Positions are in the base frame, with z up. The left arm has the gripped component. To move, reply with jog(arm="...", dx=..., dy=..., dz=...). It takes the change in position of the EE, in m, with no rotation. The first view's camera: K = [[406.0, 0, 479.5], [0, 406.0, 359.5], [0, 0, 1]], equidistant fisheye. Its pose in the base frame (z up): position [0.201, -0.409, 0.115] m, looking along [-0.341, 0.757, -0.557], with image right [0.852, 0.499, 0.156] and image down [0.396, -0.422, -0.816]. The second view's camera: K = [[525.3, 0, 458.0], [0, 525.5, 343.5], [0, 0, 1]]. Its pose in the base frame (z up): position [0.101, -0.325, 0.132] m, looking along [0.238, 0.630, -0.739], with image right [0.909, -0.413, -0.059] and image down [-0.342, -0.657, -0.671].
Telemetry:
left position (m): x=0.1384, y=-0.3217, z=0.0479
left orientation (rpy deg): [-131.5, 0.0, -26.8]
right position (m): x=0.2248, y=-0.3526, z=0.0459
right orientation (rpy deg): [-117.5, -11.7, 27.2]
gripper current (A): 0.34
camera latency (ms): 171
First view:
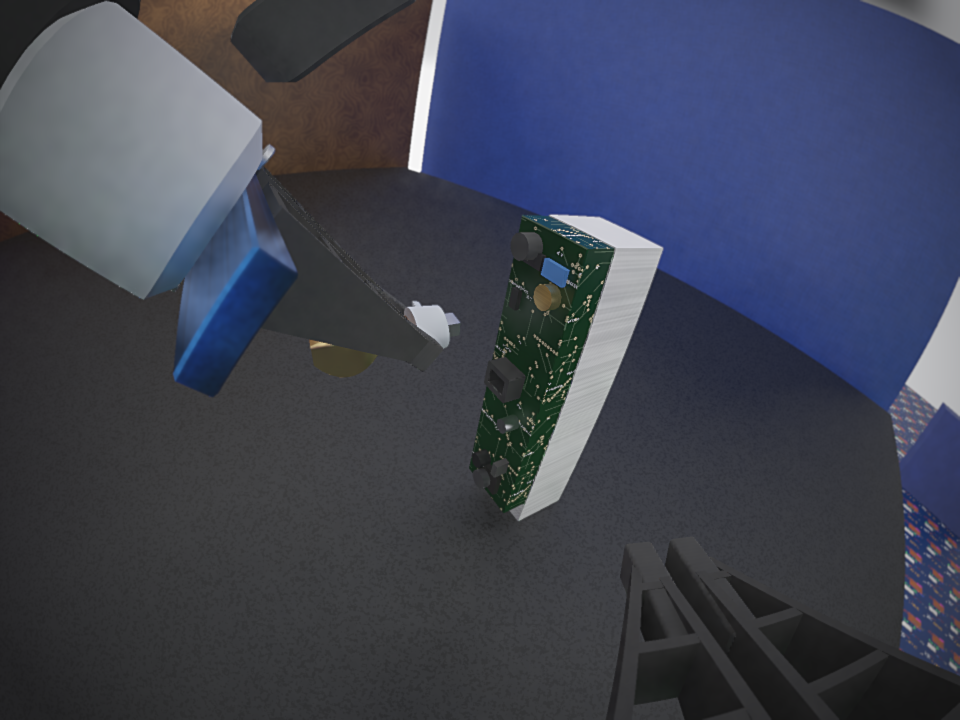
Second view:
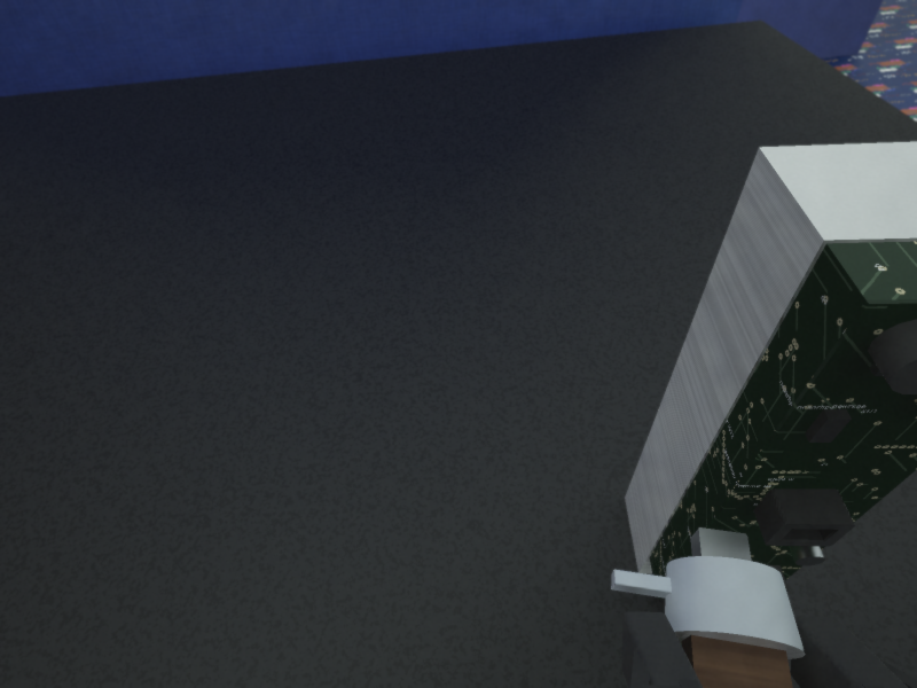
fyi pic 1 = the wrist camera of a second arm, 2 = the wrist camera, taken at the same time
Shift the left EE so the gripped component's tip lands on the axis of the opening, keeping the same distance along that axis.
jog(arm="left", dx=0.0173, dy=-0.0087, dz=-0.0106)
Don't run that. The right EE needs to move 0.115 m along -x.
jog(arm="right", dx=-0.1150, dy=0.0000, dz=0.0000)
